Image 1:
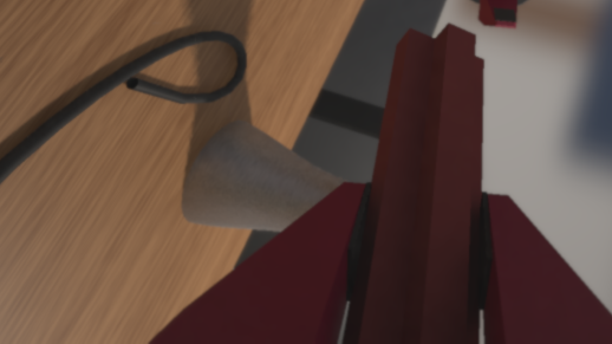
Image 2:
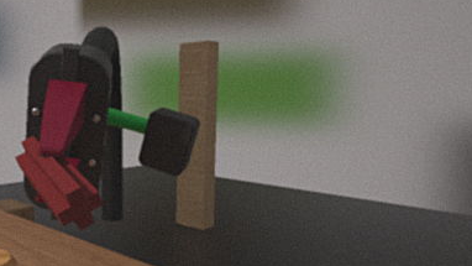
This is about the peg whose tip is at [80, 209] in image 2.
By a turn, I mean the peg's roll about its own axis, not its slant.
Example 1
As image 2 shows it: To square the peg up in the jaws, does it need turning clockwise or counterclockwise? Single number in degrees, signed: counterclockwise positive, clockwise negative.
-25.7
